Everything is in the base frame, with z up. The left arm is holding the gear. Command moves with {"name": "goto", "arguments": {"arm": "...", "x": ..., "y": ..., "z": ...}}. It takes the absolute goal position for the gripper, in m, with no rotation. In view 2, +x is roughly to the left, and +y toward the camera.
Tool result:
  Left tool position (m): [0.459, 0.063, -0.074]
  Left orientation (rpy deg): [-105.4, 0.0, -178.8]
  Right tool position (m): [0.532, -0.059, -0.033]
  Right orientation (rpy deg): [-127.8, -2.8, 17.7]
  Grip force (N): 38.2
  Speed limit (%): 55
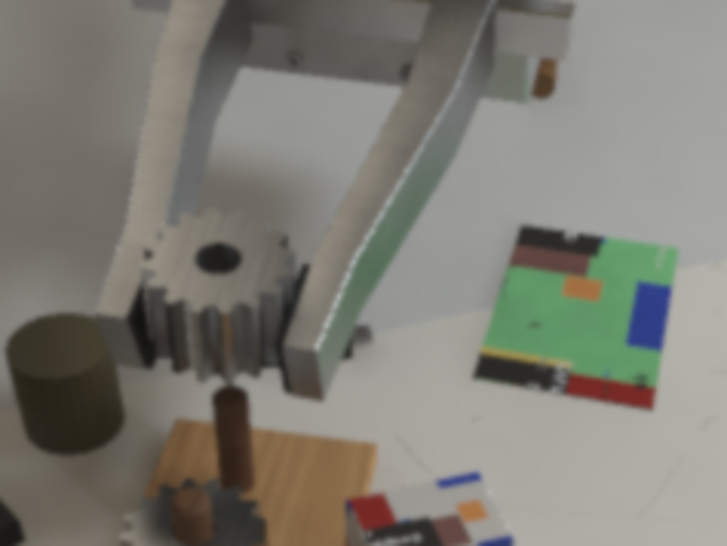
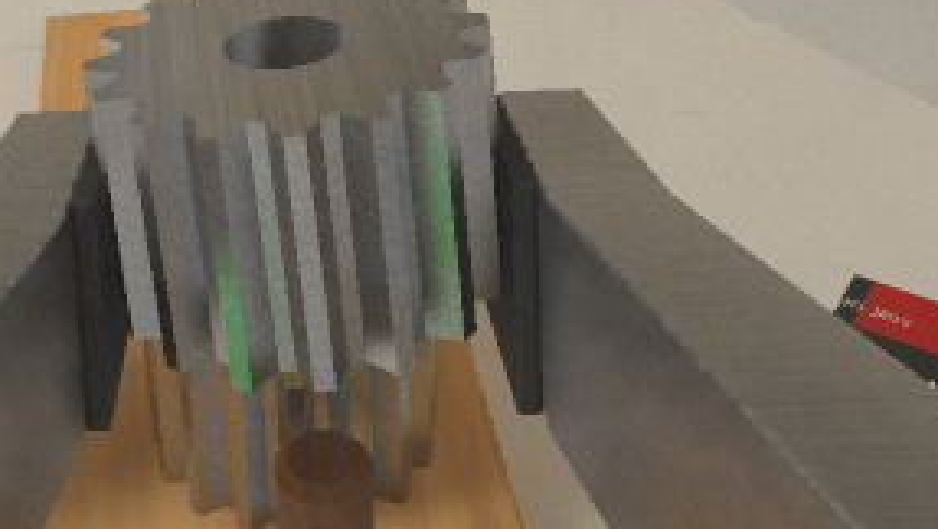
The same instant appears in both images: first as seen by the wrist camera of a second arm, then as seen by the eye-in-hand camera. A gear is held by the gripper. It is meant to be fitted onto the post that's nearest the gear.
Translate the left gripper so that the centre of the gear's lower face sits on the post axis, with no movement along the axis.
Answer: {"name": "goto", "arguments": {"arm": "left", "x": 0.459, "y": 0.064, "z": -0.074}}
